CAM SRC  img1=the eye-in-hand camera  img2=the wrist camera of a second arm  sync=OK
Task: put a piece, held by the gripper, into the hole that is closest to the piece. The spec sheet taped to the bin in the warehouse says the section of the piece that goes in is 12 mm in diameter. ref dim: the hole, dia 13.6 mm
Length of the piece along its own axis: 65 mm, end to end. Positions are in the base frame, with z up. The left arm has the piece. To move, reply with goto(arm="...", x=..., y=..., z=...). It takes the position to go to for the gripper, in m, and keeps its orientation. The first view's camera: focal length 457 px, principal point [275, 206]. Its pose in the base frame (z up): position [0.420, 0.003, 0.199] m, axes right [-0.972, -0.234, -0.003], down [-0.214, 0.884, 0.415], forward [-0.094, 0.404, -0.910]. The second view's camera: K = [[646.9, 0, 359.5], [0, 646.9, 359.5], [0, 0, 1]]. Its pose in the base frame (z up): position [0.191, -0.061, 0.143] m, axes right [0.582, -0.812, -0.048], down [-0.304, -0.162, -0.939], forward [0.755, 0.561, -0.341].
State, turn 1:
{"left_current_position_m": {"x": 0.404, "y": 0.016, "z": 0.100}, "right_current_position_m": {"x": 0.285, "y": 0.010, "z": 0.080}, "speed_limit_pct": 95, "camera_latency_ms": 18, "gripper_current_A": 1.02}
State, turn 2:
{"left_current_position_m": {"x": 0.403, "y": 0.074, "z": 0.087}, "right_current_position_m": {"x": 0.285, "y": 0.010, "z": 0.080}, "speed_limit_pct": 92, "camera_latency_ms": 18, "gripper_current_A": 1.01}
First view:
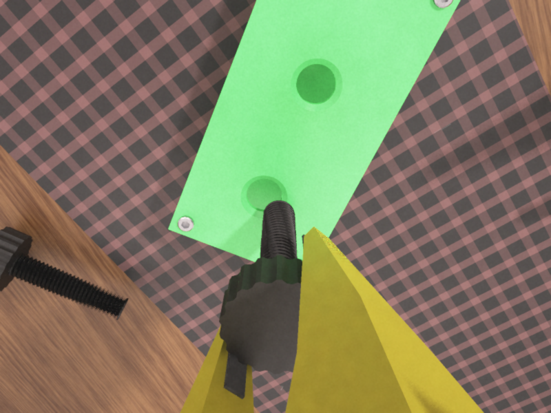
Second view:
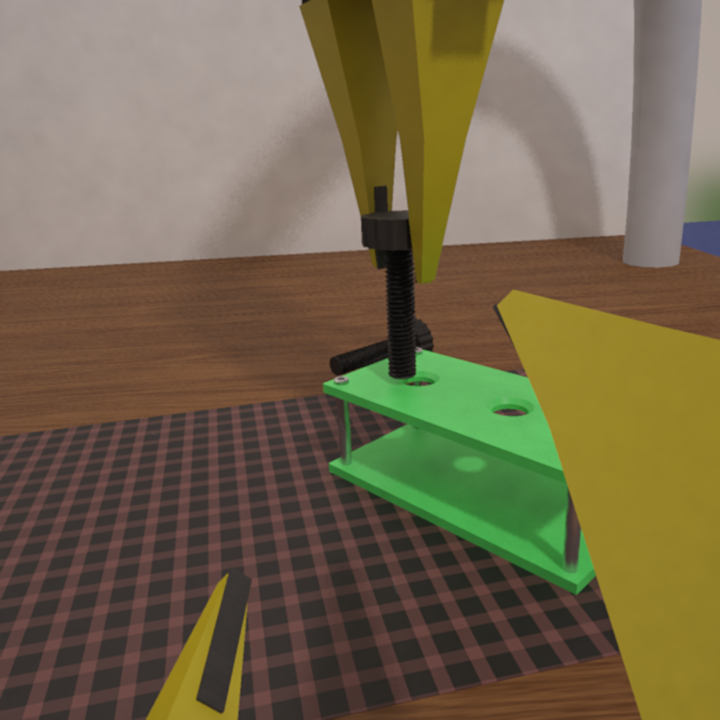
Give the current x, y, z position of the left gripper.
{"x": 0.403, "y": 0.074, "z": 0.087}

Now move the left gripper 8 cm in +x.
goto(arm="left", x=0.483, y=0.074, z=0.087)

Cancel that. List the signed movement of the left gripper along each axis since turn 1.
{"x": -0.001, "y": 0.058, "z": -0.013}

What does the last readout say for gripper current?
1.01 A

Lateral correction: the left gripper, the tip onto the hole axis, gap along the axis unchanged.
goto(arm="left", x=0.410, y=0.070, z=0.087)
